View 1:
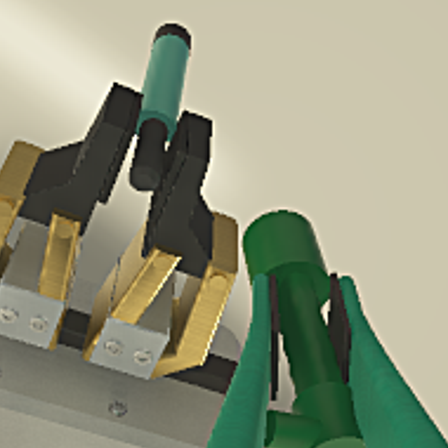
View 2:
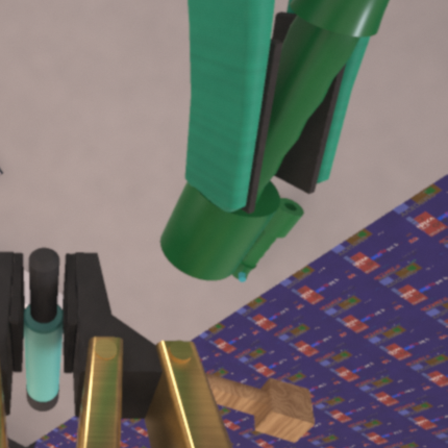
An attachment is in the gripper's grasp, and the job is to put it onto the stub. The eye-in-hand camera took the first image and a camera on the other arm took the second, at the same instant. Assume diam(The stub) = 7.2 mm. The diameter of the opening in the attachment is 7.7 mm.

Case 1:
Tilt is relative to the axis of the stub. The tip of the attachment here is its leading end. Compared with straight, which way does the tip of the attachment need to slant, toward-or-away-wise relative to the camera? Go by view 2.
Away from the camera
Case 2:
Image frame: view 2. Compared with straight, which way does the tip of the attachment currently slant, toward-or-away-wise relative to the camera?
Toward the camera
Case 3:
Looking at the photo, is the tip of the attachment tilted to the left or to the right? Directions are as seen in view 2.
To the left.
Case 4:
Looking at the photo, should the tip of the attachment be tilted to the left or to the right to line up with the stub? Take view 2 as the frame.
To the right.
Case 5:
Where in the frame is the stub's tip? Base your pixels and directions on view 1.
(143, 182)
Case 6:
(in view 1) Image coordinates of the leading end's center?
(278, 239)
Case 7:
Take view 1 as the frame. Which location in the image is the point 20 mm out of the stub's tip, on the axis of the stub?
(131, 235)
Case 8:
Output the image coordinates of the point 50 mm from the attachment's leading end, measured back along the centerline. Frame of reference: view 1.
(323, 402)
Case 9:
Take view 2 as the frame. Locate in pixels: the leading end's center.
(197, 250)
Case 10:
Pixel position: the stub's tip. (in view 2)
(44, 255)
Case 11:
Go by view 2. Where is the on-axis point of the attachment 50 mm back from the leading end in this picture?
(330, 22)
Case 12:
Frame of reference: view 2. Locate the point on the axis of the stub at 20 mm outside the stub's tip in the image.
(45, 191)
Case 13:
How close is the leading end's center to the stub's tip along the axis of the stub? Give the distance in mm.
2.6 mm
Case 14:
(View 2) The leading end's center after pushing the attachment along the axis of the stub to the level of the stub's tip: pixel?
(194, 258)
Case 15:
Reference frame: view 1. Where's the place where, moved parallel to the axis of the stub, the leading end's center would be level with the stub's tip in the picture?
(277, 232)
